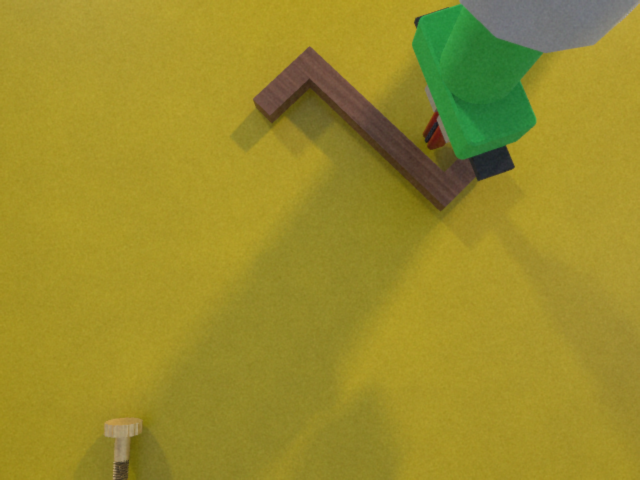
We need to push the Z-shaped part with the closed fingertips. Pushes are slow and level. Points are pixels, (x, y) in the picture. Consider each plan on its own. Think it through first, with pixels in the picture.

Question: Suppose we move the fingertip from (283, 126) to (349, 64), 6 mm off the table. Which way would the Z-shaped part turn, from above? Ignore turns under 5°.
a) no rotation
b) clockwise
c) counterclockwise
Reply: Center of mass: (374, 128)
Looking along the push, its line passes 49 mm left of the center of mass.
Pushing on the left turns it clockwise.
Answer: b

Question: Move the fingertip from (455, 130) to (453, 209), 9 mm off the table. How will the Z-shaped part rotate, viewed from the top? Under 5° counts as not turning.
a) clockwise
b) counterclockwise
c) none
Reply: Center of mass: (374, 128)
Looking along the push, its line passes 59 mm left of the center of mass.
Pushing on the left turns it clockwise.
Answer: a

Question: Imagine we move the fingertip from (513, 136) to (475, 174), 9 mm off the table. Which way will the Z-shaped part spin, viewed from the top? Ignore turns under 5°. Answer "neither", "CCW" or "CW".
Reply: Center of mass: (374, 128)
Looking along the push, its line passes 76 mm left of the center of mass.
Pushing on the left turns it clockwise.
Answer: CW

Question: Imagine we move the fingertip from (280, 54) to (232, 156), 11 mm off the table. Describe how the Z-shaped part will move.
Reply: Center of mass: (374, 128)
Looking along the push, its line passes 86 mm right of the center of mass.
Pushing on the right turns it counterclockwise.
Answer: It slides, and turns counterclockwise by about 15° (seen from above).

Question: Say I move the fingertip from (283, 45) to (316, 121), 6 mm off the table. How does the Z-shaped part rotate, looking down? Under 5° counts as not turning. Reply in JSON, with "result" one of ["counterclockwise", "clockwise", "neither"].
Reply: Center of mass: (374, 128)
Looking along the push, its line passes 37 mm right of the center of mass.
Pushing on the right turns it counterclockwise.
Answer: {"result": "counterclockwise"}

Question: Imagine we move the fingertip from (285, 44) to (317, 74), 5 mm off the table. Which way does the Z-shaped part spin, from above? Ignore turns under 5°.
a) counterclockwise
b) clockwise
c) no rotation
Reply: Center of mass: (374, 128)
Looking along the push, its line passes 1 mm left of the center of mass.
That leaves almost no lever to turn it.
Answer: c
